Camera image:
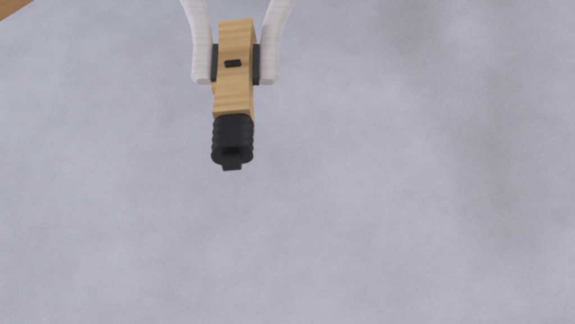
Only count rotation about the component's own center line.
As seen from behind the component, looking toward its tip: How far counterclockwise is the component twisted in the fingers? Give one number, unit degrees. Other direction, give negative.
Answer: -8.3
